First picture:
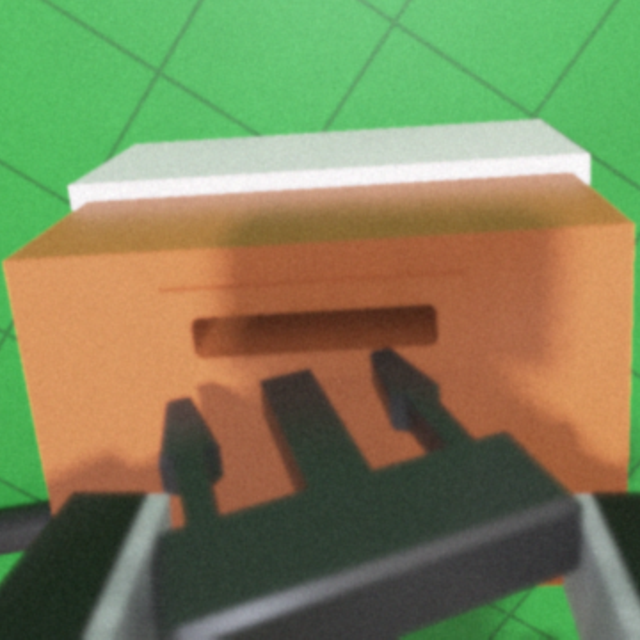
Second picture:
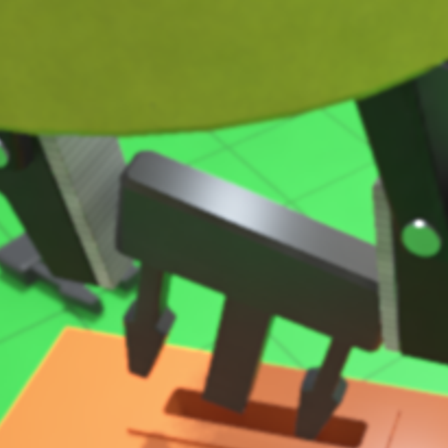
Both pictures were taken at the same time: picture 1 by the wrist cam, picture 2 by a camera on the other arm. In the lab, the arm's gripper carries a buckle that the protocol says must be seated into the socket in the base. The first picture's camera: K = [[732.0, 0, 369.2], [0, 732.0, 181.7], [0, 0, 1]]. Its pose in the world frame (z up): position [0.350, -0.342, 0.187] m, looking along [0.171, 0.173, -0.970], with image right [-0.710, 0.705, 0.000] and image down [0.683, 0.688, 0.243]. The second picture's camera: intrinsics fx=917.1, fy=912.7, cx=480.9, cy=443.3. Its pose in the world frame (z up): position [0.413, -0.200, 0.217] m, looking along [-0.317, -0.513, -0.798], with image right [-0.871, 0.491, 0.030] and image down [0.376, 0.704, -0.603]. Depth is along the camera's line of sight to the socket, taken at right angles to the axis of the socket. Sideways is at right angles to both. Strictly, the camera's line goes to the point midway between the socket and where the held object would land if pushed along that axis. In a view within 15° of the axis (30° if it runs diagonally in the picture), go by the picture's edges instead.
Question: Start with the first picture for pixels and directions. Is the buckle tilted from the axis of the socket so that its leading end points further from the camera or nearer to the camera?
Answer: Further

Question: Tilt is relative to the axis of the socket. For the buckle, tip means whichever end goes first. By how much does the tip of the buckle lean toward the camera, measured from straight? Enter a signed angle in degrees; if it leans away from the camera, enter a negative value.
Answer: -6.8°

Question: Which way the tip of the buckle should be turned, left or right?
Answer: It should be turned to the right.

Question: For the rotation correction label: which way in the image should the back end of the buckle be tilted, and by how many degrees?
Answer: Left, 18.6°

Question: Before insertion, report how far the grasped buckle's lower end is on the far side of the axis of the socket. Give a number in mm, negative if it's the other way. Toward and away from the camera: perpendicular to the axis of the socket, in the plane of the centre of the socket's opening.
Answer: 5.1

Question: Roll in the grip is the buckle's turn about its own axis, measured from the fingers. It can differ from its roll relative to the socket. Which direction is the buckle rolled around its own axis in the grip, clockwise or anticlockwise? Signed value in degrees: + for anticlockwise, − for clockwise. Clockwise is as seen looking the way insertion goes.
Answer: 5.4

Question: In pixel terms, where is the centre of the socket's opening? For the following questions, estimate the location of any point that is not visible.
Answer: (314, 331)

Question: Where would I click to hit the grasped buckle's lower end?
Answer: (286, 390)

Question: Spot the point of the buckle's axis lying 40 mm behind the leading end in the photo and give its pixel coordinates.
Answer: (381, 577)

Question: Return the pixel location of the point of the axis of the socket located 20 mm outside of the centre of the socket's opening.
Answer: (303, 398)

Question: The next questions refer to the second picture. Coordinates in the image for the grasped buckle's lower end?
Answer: (227, 396)

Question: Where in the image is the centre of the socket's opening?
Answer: (265, 417)

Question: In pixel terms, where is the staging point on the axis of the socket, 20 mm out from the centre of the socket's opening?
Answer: (246, 344)

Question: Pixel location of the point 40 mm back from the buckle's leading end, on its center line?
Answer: (269, 238)

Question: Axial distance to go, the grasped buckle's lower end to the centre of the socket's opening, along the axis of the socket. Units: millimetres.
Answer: 10.2 mm

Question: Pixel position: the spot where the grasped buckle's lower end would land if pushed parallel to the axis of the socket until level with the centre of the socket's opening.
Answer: (237, 431)

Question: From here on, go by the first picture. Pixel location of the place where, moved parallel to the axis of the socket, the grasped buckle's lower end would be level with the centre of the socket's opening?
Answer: (293, 357)

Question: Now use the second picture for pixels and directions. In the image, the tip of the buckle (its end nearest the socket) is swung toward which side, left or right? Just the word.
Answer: left

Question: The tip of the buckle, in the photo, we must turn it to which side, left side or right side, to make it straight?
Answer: right

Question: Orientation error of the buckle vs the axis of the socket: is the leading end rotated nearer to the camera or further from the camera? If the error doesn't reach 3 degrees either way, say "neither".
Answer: Further

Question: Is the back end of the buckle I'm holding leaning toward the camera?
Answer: Yes.
